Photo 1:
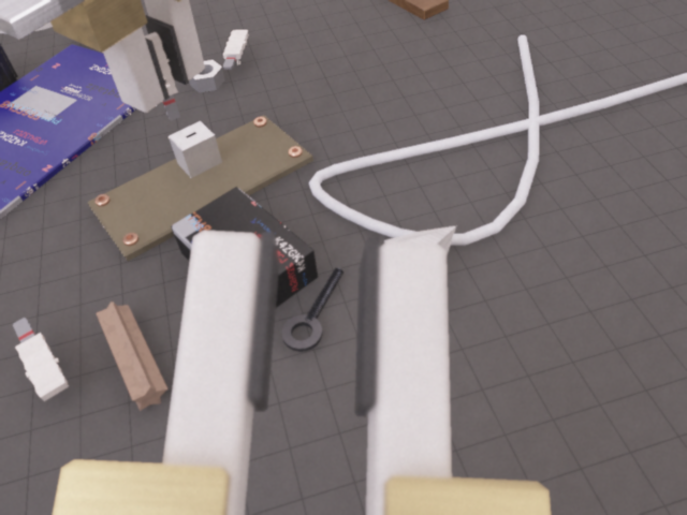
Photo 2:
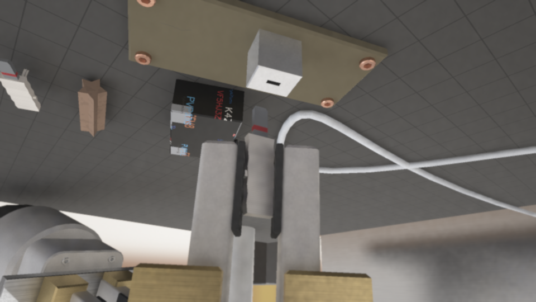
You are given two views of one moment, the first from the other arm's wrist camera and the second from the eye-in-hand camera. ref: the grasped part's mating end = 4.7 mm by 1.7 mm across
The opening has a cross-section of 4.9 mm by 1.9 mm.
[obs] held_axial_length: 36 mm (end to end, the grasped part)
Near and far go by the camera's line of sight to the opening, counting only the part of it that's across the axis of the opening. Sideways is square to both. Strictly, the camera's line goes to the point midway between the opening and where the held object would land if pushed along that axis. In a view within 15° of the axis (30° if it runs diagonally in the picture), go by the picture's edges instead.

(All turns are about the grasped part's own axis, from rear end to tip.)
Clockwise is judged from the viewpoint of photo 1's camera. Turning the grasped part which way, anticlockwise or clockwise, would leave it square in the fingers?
Anticlockwise
